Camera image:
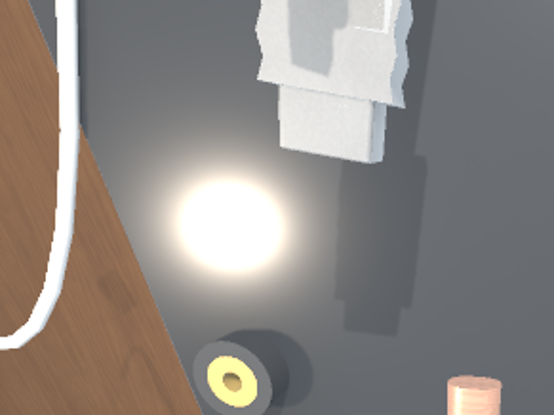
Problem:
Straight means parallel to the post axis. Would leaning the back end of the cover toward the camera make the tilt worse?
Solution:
Yes
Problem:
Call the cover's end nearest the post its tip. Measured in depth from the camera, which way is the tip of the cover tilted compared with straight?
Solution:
Away from the camera
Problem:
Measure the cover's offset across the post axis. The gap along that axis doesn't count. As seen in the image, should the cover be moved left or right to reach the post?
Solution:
Right
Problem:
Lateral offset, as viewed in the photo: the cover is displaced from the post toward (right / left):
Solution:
Left
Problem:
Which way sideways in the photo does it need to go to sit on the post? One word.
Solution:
right
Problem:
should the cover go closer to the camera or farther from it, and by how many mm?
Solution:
closer to the camera, 10.0 mm
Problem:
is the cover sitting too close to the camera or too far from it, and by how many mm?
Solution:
too far from the camera, 10.0 mm
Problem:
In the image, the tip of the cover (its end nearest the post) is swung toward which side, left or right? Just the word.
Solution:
left
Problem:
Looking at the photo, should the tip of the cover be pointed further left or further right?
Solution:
It should be pointed further right.
